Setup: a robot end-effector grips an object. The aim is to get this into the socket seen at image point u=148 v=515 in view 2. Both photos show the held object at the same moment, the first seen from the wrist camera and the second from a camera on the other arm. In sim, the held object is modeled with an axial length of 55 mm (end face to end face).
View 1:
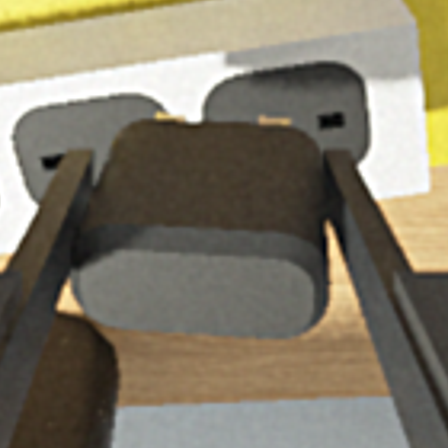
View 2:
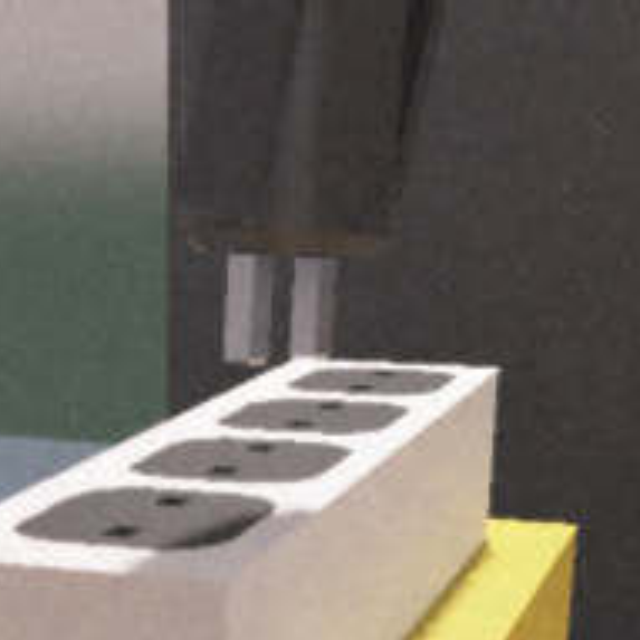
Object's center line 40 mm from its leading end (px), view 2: (296, 71)
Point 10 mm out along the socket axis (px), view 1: (291, 148)

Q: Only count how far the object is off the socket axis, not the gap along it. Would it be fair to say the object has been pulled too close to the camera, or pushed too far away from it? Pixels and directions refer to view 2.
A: pushed

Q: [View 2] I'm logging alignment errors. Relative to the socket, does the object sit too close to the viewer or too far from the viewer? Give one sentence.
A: It sits too far from the viewer.
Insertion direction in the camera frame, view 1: [0.00, -0.39, 0.92]
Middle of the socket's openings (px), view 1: (287, 127)
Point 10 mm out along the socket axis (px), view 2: (148, 448)

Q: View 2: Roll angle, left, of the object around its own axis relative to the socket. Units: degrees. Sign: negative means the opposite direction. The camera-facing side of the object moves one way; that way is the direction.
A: 10

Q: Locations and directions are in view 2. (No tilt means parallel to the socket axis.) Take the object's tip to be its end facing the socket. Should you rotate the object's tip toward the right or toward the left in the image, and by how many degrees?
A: Toward the right, 2°

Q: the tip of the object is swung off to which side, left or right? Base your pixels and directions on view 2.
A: left
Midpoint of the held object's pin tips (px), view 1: (223, 122)
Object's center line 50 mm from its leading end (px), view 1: (198, 274)
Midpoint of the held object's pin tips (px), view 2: (279, 361)
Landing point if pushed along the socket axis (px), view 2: (275, 504)
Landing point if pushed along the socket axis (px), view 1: (221, 79)

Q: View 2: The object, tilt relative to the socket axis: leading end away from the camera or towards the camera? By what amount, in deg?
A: Towards, 5 degrees

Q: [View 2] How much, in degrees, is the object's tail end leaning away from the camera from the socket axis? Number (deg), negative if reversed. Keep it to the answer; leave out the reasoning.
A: 5
